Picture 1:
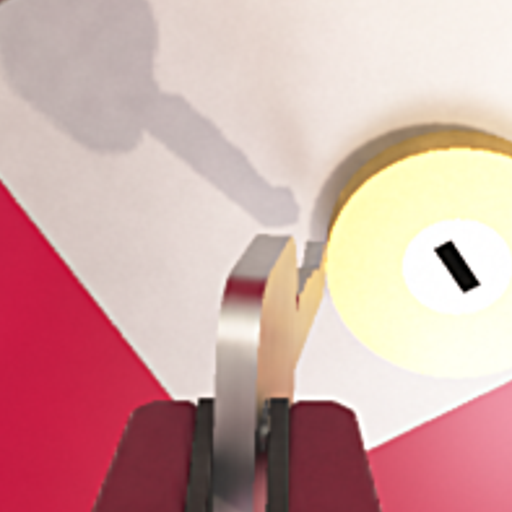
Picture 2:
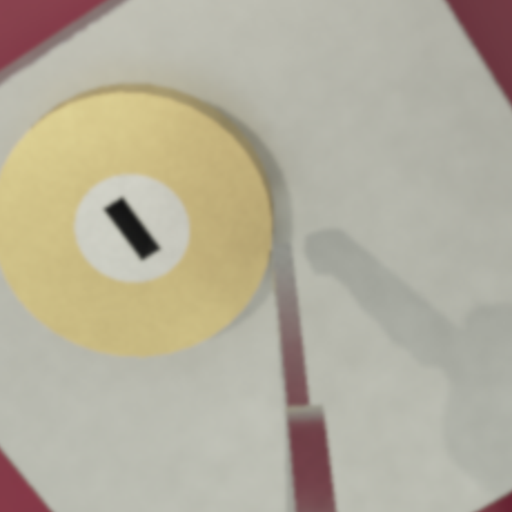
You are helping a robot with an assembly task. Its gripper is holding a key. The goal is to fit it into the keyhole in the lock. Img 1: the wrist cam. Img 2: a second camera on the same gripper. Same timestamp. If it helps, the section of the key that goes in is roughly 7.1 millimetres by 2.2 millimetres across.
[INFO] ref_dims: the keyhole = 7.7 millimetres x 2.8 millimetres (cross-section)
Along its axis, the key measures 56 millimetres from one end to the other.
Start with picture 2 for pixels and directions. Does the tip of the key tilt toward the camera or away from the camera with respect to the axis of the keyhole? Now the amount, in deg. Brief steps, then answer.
Tip at (280, 252)
30 mm back along its center line: (300, 449)
If it were straight, that would be at (269, 366)
The difference has a component of 80.5 px away from the camera
At about 9.93 px/mm, that's 80.5 / 9.93 = 8.1 mm
Its rear end leans asin(8.1 / 30) = 16° that way, so its tip points toward the camera
Answer: toward, 16 deg
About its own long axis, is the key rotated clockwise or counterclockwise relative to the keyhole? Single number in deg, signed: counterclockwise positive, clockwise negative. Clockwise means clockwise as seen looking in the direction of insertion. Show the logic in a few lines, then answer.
Across its tip, its midline runs from (271, 252) to (290, 251)
Matched to the keyhole, that would run from (272, 256) to (288, 247)
So it's rolled about 32° clockwise
Answer: -32
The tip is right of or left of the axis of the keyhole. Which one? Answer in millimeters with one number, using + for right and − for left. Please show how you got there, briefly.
Tip at (280, 252), keyhole at (132, 228)
Gap along the axis ≈ 2.6 mm
Pushed straight in, it lands at (281, 244)
Its miss has a component of 147.9 px right
Scale that way ≈ 8.75 px/mm
Offset = 147.9 / 8.75 = 16.9 mm
Answer: 16.9
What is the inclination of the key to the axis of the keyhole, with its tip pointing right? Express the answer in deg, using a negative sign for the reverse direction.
-10
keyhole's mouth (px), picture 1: (457, 266)
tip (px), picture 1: (317, 259)
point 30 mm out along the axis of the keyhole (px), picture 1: (481, 434)
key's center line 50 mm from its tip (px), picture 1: (248, 415)
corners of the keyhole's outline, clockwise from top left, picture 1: (431, 248), (451, 238), (483, 285), (463, 295)
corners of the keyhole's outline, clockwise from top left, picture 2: (102, 208), (122, 195), (161, 248), (141, 261)
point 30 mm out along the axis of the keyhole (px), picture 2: (83, 335)
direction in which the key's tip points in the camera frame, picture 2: [-0.13, -0.55, 0.82]
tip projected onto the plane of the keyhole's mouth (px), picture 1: (318, 248)
